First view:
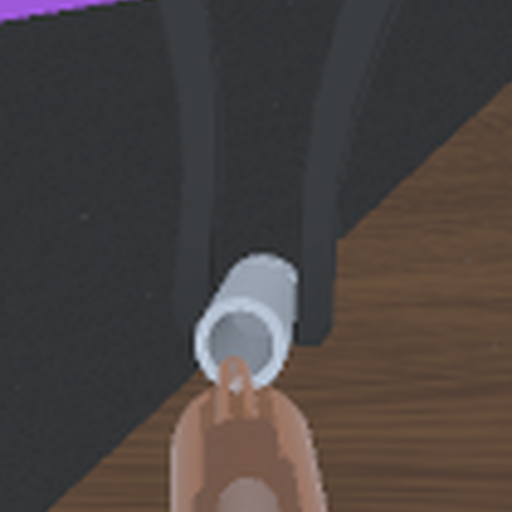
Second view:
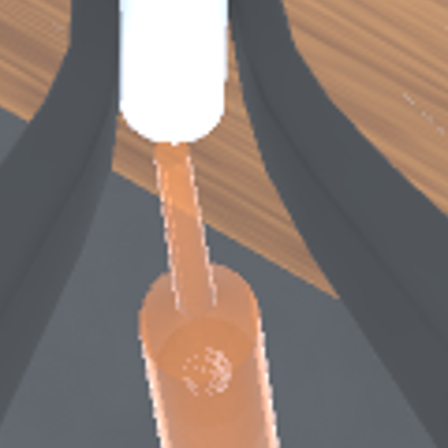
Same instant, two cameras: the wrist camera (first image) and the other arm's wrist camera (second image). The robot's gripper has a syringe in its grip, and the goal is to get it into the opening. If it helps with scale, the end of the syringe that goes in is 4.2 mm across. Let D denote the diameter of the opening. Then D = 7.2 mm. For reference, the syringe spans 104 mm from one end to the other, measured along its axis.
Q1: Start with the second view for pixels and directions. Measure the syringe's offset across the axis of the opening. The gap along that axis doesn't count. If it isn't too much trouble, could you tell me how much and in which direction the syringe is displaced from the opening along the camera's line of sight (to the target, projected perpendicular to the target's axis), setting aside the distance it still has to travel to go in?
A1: 1.3 mm away from the camera
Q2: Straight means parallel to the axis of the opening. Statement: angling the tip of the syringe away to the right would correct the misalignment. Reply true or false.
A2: true
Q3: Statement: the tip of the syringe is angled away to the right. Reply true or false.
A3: false
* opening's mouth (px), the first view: (240, 344)
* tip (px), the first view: (233, 372)
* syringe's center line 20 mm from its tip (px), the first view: (240, 434)
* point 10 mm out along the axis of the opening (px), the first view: (231, 365)
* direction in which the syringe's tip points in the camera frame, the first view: [-0.02, 0.03, 1.00]
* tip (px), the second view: (171, 150)
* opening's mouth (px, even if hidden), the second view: (171, 99)
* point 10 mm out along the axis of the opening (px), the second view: (170, 178)
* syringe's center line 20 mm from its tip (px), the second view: (193, 288)
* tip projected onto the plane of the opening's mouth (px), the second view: (172, 88)
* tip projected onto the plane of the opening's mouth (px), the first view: (241, 356)
